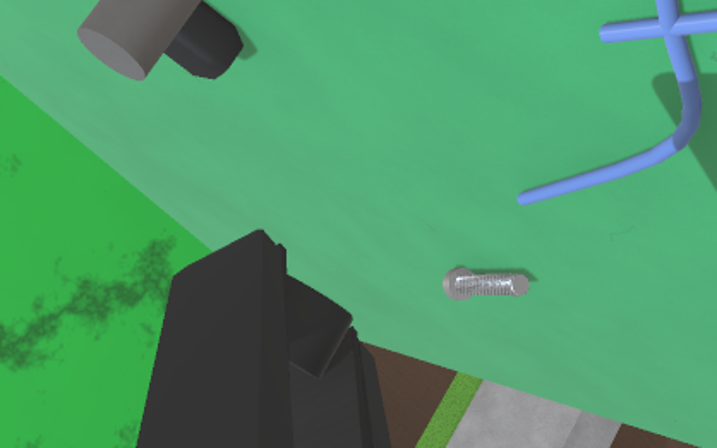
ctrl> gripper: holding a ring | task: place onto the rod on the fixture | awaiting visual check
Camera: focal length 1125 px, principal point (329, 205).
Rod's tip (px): (111, 54)
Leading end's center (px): (302, 288)
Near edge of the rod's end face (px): (113, 41)
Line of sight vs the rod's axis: 73°
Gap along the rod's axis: 3 mm
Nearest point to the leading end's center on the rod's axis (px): (95, 76)

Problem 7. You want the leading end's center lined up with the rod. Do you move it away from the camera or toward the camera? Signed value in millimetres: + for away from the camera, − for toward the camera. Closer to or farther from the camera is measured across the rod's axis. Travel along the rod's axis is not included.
-27

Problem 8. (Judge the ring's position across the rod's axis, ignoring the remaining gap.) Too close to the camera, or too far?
Too far.

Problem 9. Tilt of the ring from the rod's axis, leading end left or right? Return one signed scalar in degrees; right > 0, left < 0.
-3

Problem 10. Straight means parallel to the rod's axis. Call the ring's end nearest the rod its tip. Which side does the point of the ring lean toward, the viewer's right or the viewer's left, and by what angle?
The viewer's left, 3°

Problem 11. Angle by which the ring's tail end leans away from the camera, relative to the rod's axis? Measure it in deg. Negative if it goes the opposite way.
7

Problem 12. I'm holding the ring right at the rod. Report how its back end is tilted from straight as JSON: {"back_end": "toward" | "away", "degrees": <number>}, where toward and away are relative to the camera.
{"back_end": "away", "degrees": 7}

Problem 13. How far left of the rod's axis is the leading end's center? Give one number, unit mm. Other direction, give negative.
-31
